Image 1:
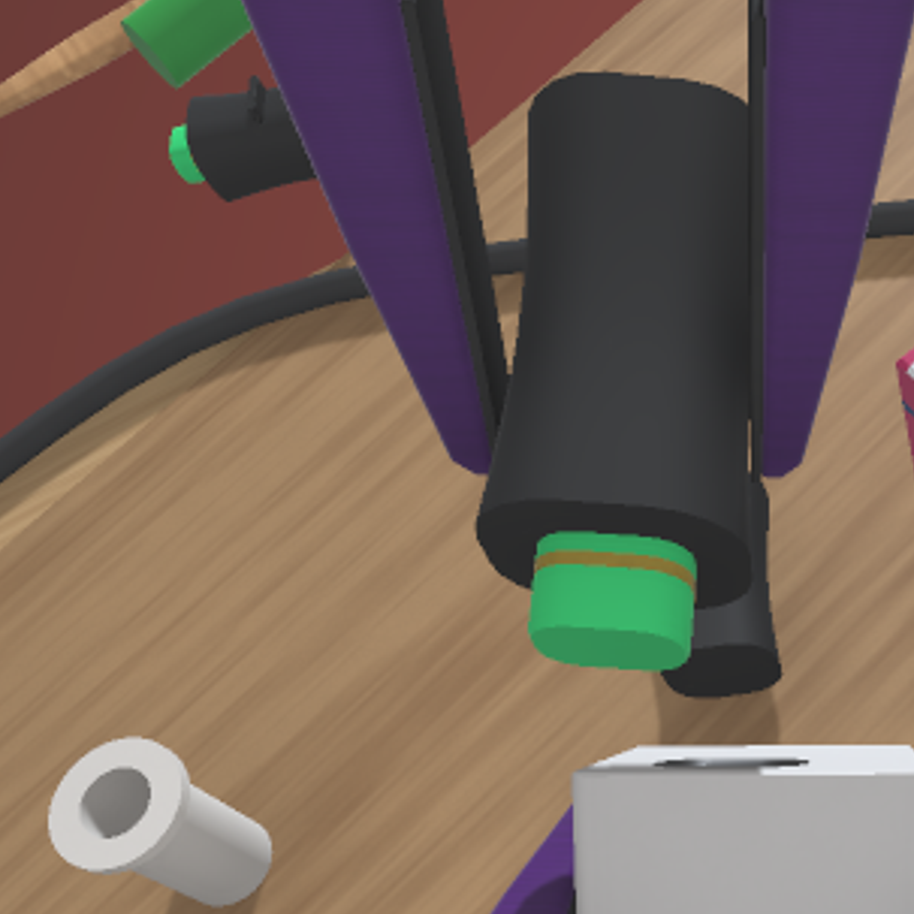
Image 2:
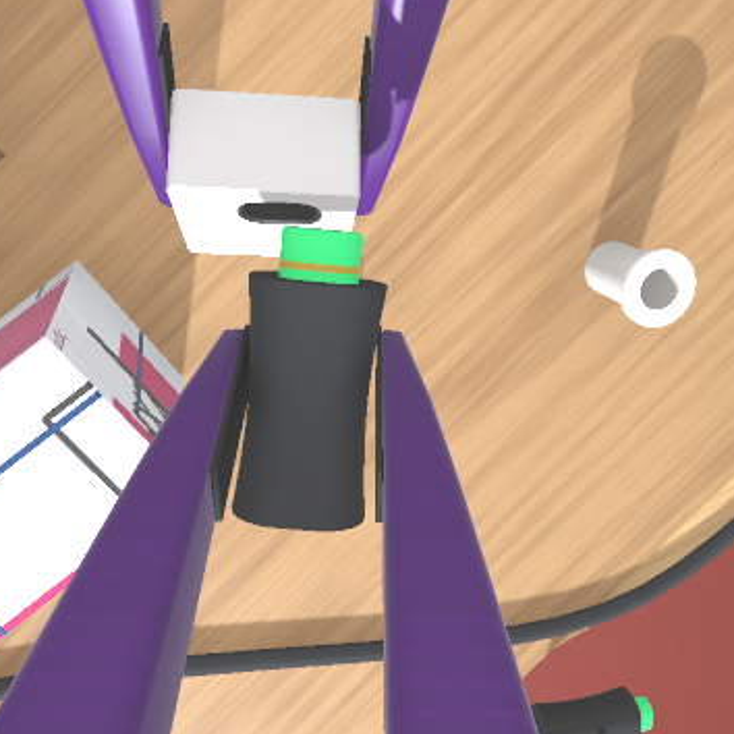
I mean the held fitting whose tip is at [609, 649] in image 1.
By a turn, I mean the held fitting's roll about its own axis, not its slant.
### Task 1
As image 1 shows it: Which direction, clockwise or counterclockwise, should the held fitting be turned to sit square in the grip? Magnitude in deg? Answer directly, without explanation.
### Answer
2° clockwise
